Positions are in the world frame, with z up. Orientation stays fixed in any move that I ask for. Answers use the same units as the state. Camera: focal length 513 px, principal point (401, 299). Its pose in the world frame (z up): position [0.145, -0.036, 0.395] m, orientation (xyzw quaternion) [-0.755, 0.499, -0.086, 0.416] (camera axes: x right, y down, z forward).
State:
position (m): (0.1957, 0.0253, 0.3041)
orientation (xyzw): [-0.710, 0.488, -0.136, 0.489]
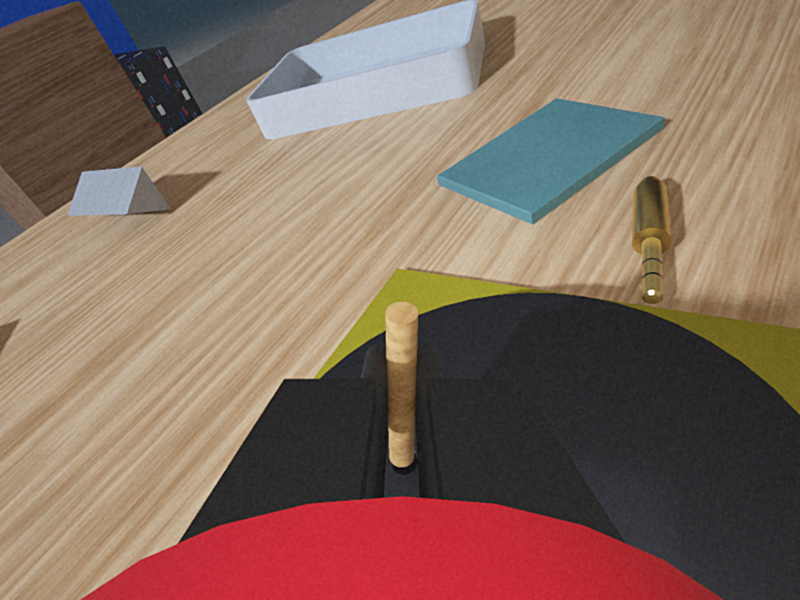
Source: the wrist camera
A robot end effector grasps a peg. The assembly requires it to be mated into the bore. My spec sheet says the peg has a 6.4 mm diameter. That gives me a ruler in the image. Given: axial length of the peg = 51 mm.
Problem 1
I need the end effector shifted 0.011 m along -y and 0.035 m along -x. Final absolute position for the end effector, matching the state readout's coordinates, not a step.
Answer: (0.1607, 0.0143, 0.3041)

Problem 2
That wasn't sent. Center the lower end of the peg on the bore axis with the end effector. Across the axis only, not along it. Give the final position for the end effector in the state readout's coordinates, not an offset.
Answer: (0.1967, 0.0265, 0.3041)
